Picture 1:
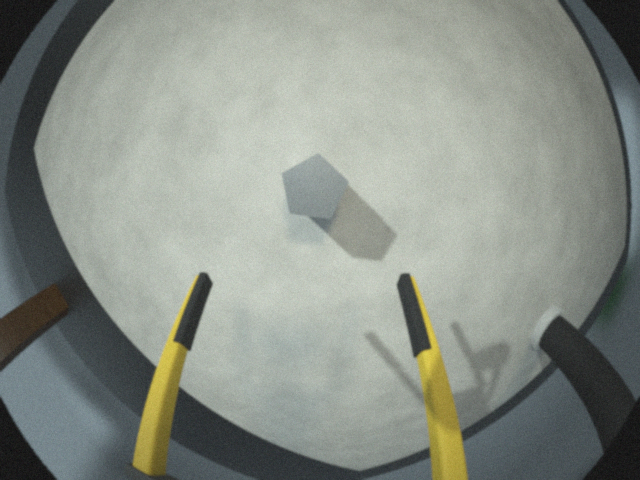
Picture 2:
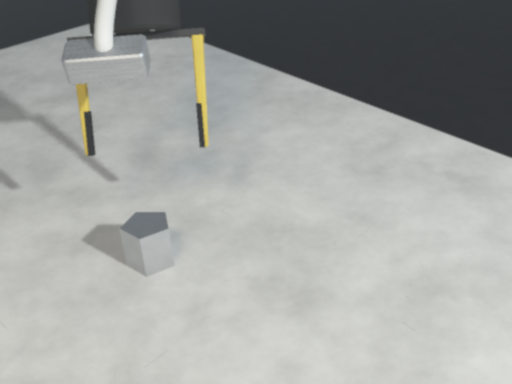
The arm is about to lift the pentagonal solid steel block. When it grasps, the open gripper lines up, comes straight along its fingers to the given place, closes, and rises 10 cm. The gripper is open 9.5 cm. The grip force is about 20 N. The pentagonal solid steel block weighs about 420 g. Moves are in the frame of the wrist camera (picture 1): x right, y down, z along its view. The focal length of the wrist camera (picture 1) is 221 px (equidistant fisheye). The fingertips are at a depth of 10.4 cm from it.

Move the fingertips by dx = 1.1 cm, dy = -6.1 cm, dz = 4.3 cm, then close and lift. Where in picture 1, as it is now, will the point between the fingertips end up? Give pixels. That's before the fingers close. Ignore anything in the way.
(322, 178)

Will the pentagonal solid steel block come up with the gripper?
Yes

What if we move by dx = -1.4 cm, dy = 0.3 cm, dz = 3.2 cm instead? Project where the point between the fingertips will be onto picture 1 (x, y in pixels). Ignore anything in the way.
(282, 276)

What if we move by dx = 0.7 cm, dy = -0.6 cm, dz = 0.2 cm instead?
(314, 267)

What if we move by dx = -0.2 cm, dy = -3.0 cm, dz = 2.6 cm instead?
(300, 222)

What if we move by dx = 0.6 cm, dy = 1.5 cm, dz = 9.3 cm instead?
(316, 277)
